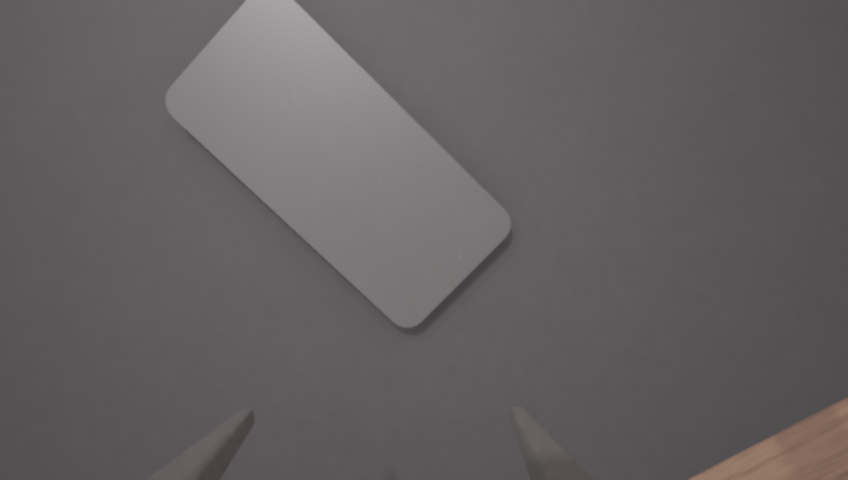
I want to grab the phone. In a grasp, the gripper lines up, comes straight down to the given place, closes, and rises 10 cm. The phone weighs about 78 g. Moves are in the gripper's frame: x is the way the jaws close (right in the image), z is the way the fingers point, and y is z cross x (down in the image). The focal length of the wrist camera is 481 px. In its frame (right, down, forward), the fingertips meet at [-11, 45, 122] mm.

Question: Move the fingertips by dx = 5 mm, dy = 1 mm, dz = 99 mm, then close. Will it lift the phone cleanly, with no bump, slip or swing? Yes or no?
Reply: No
